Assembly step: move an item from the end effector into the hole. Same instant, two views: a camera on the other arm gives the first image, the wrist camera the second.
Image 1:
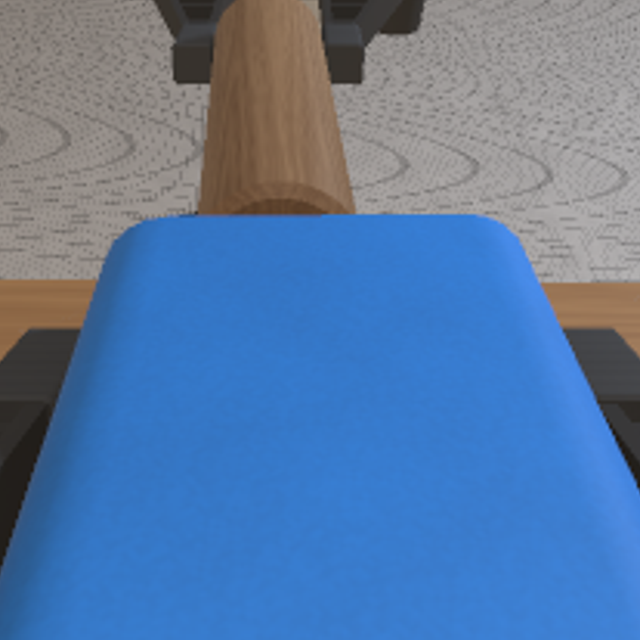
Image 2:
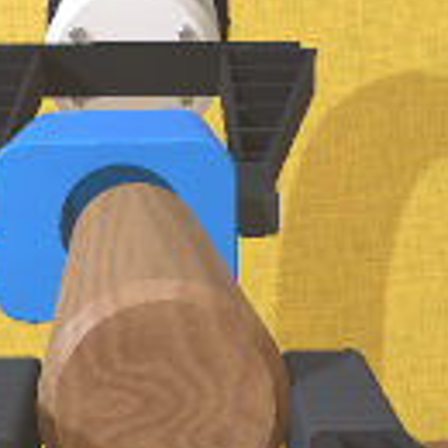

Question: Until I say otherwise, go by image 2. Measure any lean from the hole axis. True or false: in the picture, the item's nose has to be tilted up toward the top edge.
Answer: True
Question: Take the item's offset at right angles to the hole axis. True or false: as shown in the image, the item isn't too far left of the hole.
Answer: True
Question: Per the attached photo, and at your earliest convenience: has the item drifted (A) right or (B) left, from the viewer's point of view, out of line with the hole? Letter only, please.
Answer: A
